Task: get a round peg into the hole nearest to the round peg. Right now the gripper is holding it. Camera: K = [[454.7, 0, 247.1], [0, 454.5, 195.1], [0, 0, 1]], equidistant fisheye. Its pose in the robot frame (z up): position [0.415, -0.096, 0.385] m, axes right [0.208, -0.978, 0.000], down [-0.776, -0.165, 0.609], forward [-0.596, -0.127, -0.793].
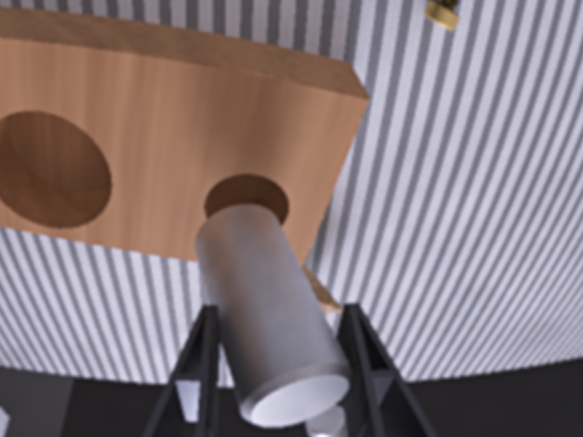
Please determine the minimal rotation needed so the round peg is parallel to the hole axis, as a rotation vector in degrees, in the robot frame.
[-15, -3, 0]
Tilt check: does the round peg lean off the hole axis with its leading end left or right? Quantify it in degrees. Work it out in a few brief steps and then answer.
Leading end at (236, 235)
50 mm back along its center line: (286, 364)
If it were straight, that would be at (233, 370)
The difference has a component of 53.2 px right
At about 4.0 px/mm, that's 53.2 / 4.0 = 13.3 mm
Its back end leans asin(13.3 / 50) = 15° that way, so its leading end points left
Answer: left, 15°
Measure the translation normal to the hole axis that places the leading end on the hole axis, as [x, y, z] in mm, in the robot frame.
[2.0, -3.0, 0.0]
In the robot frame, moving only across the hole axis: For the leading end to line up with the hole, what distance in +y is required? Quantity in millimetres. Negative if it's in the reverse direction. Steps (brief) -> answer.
Move right ≈ 3.3 mm, along [0.19, -0.98, 0.00]
Move away from the camera ≈ -1.4 mm, along [-0.98, -0.19, 0.00]
y: 3.3 × -0.98 + -1.4 × -0.19 = -3.0 mm
Answer: -3.0
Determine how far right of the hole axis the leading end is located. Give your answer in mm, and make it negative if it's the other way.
-3.3
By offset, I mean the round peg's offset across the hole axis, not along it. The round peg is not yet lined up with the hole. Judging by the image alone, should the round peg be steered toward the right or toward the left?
Toward the right
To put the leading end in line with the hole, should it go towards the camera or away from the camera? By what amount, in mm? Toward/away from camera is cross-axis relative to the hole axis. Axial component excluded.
towards, 1.4 mm
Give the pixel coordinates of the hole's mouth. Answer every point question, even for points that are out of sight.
(246, 209)
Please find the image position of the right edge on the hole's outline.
(289, 209)
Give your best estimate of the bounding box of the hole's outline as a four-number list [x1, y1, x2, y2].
[204, 173, 289, 240]
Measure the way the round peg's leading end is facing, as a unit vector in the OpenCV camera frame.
[-0.27, -0.59, 0.76]
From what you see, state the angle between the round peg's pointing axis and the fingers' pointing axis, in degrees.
15°
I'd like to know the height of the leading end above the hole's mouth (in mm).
11.9 mm
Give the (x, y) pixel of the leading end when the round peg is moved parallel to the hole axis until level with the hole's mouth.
(237, 212)
